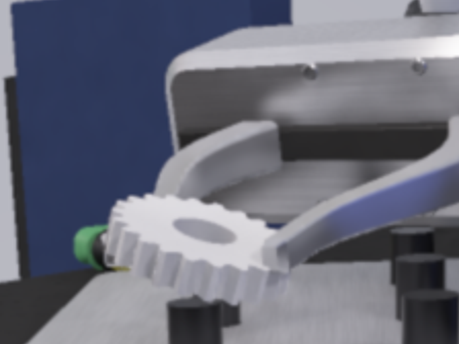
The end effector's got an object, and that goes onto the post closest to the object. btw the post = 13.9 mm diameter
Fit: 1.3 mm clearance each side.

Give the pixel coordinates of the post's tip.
(193, 301)

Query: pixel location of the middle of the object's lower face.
(196, 264)

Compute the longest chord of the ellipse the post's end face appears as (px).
56

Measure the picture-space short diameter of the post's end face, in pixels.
10

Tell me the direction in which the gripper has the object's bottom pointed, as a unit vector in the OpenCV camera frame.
[-0.21, 0.86, 0.46]

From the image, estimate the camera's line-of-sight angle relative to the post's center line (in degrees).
80

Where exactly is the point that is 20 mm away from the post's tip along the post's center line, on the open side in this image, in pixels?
(190, 221)

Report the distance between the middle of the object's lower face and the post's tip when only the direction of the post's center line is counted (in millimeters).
9.2

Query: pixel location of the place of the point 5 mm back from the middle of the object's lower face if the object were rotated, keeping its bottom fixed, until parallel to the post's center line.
(195, 244)

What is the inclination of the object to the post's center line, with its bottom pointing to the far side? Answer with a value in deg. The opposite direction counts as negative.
12

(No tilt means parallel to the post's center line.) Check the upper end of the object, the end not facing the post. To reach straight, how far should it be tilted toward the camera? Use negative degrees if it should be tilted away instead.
-12°

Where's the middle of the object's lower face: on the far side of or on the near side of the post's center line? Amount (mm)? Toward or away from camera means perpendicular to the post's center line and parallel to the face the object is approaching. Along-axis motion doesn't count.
Hard to tell from this view: somewhere between 1.0 mm to the near side and 12.0 mm to the far side. A closer look or another angle would help.

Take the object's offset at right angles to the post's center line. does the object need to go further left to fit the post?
yes

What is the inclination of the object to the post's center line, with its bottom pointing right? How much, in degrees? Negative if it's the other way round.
-16

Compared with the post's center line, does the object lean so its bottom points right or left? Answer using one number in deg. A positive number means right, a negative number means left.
-16
